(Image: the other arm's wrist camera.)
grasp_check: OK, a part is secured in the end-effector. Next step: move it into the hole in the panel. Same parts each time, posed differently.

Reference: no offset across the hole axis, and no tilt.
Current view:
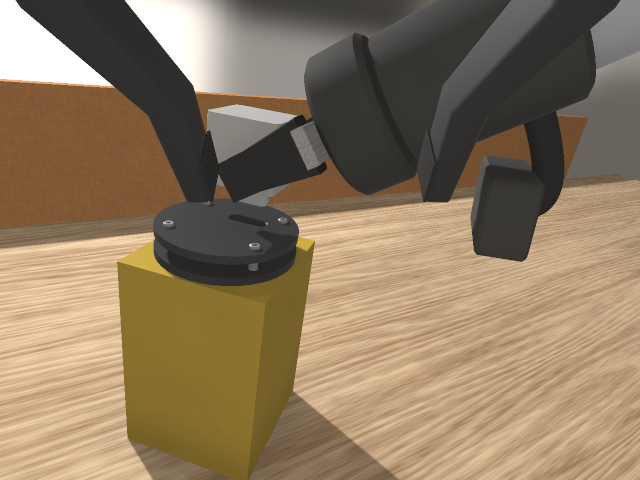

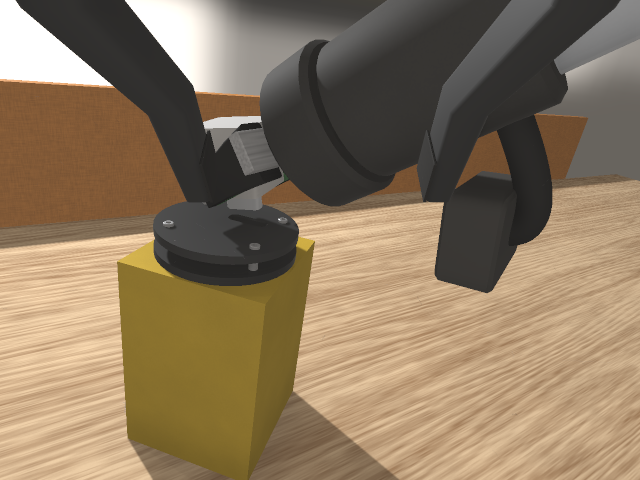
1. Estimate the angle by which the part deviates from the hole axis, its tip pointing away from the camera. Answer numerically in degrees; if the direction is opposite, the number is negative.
-2
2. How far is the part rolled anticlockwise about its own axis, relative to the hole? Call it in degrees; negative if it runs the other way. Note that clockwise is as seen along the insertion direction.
-5
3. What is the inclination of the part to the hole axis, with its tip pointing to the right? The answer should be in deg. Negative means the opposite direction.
13

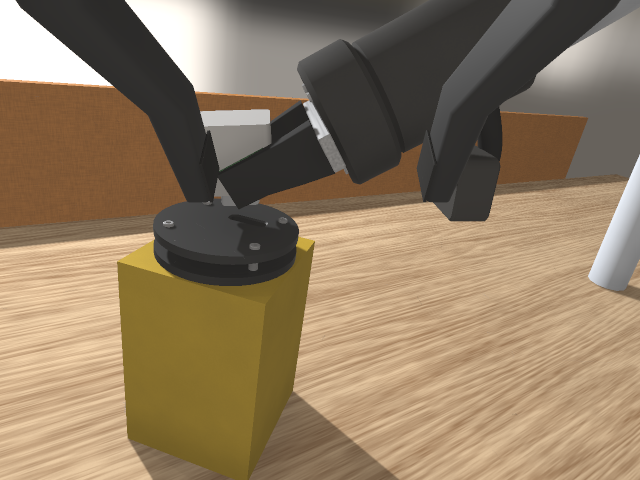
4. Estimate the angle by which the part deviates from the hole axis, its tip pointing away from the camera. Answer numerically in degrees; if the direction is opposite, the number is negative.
3
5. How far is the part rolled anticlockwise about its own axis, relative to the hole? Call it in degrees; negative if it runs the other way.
22
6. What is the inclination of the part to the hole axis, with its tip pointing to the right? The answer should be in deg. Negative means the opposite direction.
9

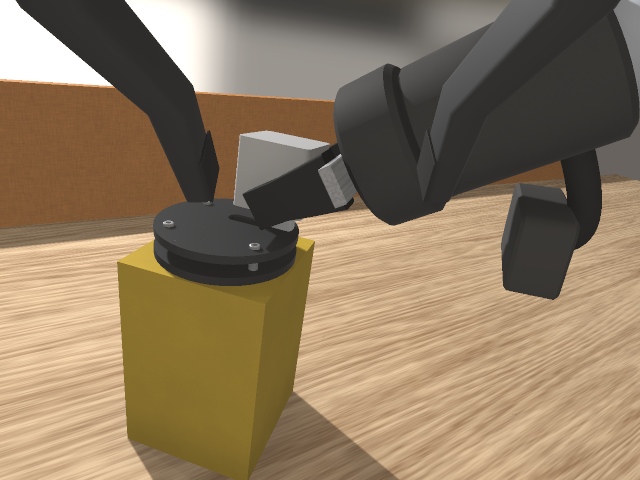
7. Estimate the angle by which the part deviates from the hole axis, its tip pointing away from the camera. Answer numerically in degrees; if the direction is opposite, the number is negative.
-4
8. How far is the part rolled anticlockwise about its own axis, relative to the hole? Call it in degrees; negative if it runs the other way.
-4
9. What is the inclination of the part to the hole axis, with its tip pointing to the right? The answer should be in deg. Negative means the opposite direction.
-1

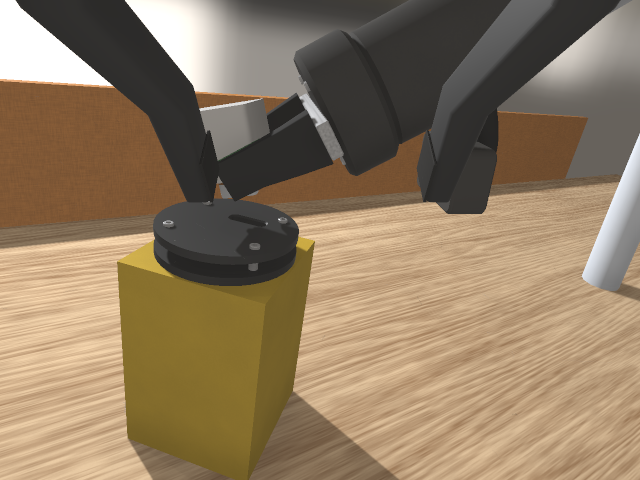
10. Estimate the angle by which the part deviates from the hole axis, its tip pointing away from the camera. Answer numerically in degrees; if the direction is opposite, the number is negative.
-6
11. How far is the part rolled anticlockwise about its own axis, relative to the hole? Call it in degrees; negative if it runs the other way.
6
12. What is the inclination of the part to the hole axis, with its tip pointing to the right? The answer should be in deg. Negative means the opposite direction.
16

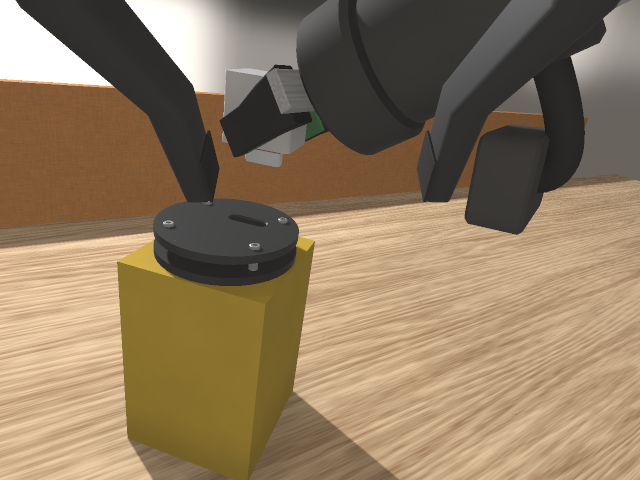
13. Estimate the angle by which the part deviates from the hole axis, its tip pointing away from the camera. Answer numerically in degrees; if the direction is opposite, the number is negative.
0
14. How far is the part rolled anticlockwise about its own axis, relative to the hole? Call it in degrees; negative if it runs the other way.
3
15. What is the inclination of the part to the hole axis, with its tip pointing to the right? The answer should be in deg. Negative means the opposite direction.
0
